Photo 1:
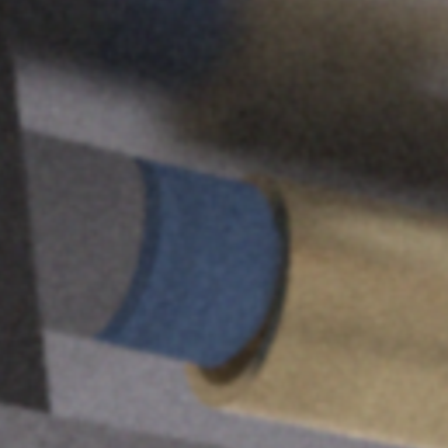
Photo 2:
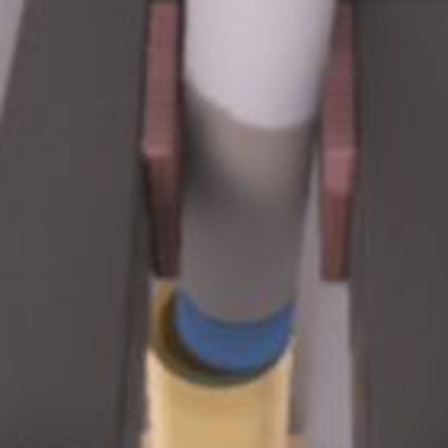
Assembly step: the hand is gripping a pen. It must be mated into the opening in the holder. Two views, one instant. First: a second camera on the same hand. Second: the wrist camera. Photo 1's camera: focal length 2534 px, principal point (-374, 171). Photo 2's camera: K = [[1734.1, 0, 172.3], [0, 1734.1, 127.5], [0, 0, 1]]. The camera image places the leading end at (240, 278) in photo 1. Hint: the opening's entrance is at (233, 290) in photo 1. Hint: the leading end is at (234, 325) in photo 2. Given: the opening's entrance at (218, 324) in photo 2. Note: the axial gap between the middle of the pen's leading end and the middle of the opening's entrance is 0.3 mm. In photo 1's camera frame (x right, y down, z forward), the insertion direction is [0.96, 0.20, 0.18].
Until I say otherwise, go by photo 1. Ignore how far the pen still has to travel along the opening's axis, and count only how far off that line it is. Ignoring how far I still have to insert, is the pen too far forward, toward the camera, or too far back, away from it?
It's too far forward.

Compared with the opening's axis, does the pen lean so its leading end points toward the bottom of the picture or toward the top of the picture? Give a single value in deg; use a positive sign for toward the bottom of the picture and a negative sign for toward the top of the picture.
1.3
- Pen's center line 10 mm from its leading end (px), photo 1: (75, 239)
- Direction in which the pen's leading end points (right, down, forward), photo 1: [0.95, 0.22, 0.21]
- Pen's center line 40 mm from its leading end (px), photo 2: (258, 28)
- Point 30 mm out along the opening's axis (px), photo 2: (218, 114)
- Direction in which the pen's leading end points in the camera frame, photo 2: [-0.02, 0.63, 0.78]
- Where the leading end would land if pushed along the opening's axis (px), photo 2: (234, 326)
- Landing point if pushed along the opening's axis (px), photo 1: (245, 279)
